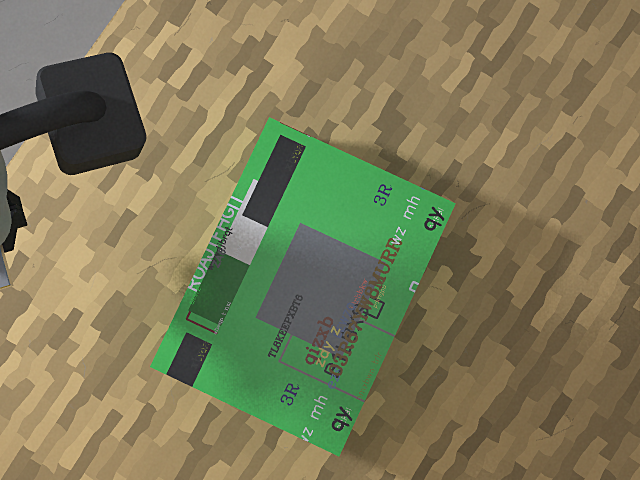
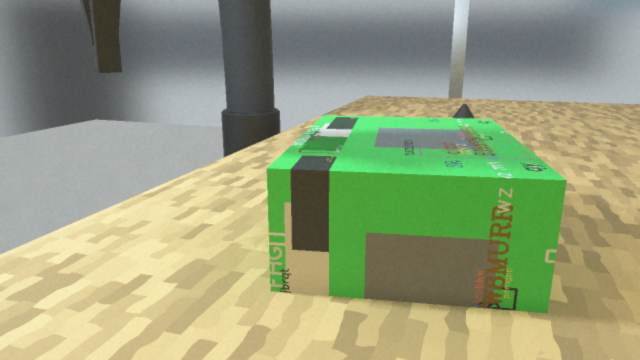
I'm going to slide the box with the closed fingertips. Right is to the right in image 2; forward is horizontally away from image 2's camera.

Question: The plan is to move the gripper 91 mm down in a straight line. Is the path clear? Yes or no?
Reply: Yes
